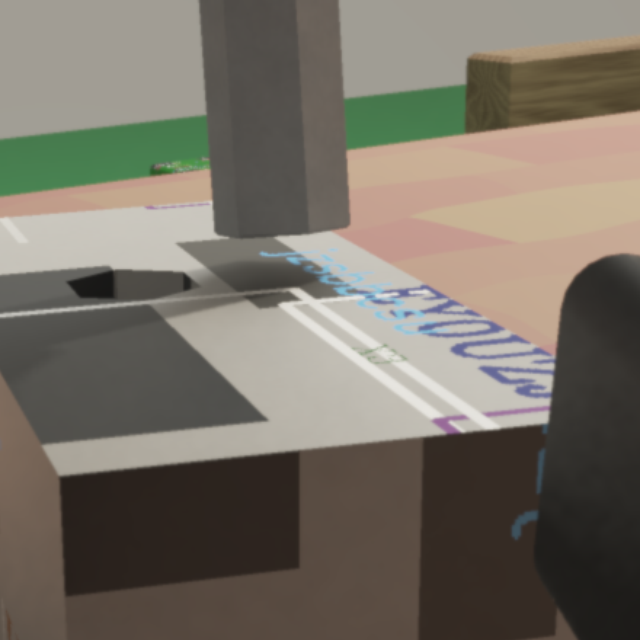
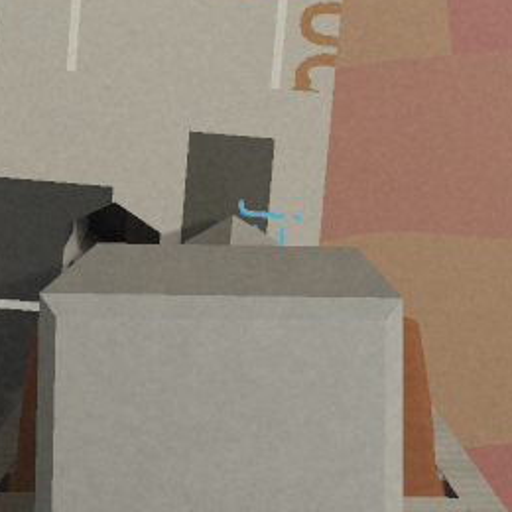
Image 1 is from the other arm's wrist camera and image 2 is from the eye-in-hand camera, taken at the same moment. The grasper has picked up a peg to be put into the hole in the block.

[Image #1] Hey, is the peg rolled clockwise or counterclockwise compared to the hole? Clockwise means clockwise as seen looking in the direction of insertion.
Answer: Counterclockwise
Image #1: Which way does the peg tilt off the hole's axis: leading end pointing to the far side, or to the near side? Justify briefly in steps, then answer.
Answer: Leading end at (281, 232)
10 mm back along its center line: (275, 125)
If it were straight, that would be at (281, 126)
The difference has a component of 2.3 px to the far side
At about 1.64 px/mm, that's 2.3 / 1.64 = 1.4 mm
Its back end leans asin(1.4 / 10) = 8° that way, so its leading end points to the near side
So: Near side
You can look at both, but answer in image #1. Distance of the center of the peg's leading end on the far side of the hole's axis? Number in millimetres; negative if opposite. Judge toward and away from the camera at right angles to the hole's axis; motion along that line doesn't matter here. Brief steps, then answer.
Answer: Image #1: leading end at (281, 232), hole at (132, 284)
Image #2: leading end at (232, 269), hole at (111, 255)
Let g be the gap along the axis, d the offset away from image #1's camera, and s the offset to the right in image #1
s ≈ 14.1 mm
In image #1 it looks 4.4 mm out along the axis: 0.97 g + 0.24 d - 0.01 s = 4.4
In image #2 it looks -3.8 mm out along the axis: 0.27 g - 0.96 d - 0.03 s = -3.8
Solving: g = 3.6 mm, d = 4.5 mm
So: 4.5
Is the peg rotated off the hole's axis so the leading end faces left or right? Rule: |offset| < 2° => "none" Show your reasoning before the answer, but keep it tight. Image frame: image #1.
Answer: Leading end at (281, 232)
10 mm back along its center line: (275, 125)
If it were straight, that would be at (281, 126)
The difference has a component of 5.5 px left
At about 10.79 px/mm, that's 5.5 / 10.79 = 0.5 mm
Its back end leans asin(0.5 / 10) = 3° that way, so its leading end points right
So: Right
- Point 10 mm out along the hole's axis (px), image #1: (129, 178)
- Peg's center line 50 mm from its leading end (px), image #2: (227, 347)
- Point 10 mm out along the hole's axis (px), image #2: (101, 278)
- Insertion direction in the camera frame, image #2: [0.01, -0.09, 1.00]
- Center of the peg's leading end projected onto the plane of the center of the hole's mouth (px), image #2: (232, 261)
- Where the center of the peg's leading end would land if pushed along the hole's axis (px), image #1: (282, 269)
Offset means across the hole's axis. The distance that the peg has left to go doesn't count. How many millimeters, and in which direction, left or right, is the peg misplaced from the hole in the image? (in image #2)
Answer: 14.6 mm, right
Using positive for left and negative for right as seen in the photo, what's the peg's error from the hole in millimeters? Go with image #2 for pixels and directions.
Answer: -14.6 mm
